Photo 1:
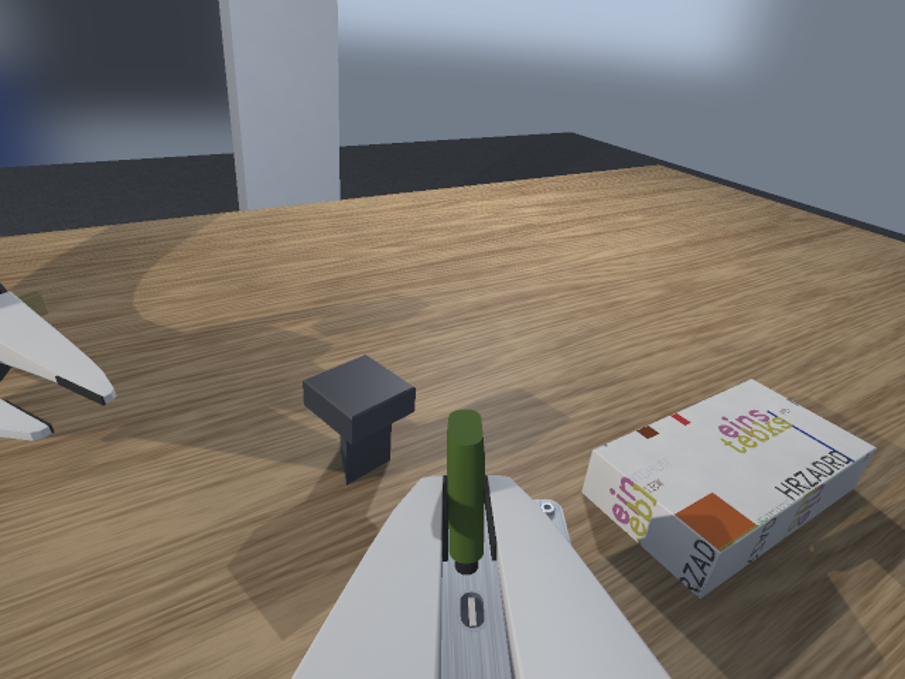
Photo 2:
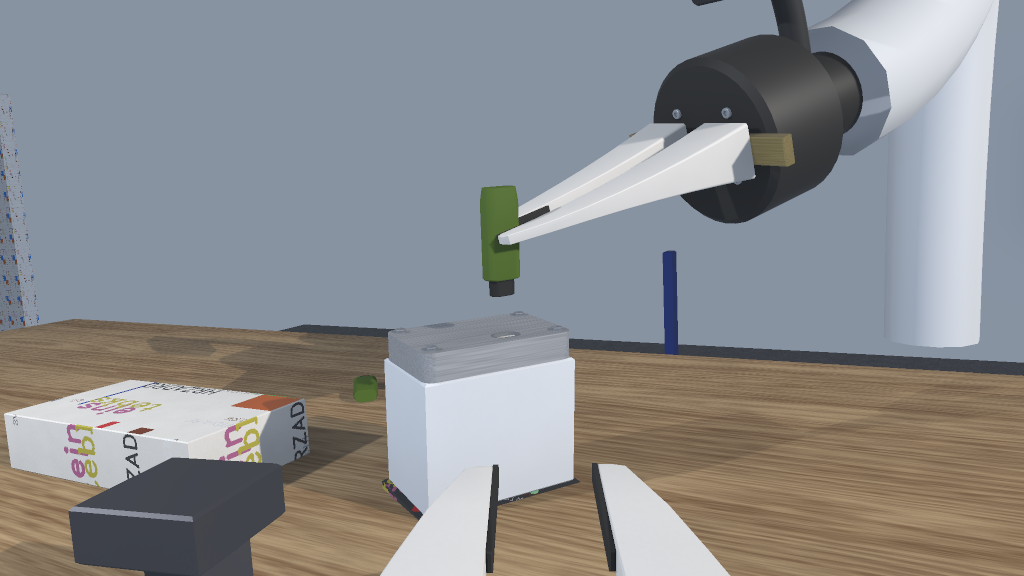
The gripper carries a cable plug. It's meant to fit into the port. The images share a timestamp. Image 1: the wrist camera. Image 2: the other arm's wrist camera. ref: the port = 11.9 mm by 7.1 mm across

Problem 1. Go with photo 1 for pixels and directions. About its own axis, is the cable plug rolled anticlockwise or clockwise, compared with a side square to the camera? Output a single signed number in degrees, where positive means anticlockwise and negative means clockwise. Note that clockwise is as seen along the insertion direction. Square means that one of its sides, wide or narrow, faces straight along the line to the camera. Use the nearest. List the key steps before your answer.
Across its tip, its midline runs from (454, 559) to (477, 558)
Square to the camera, that would run from (454, 559) to (477, 559)
So it's rolled about 2° anticlockwise
=> 2
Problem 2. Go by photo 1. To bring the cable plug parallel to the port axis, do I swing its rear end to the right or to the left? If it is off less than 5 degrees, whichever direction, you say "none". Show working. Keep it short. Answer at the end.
Tip at (466, 559)
30 mm back along its center line: (465, 478)
If it were straight, that would be at (467, 481)
The difference has a component of 1.7 px to the left
At about 3.83 px/mm, that's 1.7 / 3.83 = 0.4 mm
Its rear end leans asin(0.4 / 30) = 1° that way, so its tip points to the right
=> none
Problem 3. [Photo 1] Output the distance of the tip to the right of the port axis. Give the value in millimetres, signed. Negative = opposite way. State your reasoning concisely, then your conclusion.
Tip at (466, 559), port at (472, 609)
Gap along the axis ≈ 18.9 mm
Pushed straight in, it lands at (465, 601)
Its miss has a component of 6.8 px to the left
Scale that way ≈ 3.34 px/mm
Offset = 6.8 / 3.34 = 2.0 mm
=> -2.0
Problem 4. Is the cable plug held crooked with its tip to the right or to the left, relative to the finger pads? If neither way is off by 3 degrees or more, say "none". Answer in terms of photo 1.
none
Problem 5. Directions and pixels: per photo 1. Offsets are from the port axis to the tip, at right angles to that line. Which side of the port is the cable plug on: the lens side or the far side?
the far side
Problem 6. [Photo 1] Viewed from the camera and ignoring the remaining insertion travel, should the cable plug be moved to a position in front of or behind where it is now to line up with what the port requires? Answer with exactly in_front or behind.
in_front
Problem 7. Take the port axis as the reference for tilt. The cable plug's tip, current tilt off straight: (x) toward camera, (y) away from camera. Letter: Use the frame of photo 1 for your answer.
x
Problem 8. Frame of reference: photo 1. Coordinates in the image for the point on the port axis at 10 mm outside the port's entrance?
(472, 587)
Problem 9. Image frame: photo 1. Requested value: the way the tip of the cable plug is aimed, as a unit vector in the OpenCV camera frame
[0.03, 0.88, 0.47]
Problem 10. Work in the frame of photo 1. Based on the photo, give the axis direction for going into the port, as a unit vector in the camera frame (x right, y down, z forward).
[0.01, 0.87, 0.50]
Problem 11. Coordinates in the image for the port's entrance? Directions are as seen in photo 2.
(505, 334)
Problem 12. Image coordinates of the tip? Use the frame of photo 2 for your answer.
(502, 294)
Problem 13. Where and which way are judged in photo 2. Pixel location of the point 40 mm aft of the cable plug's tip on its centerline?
(499, 203)
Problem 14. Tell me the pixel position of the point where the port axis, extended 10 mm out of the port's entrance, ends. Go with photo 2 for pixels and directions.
(505, 313)
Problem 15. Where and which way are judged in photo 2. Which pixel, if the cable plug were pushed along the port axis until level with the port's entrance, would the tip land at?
(502, 336)
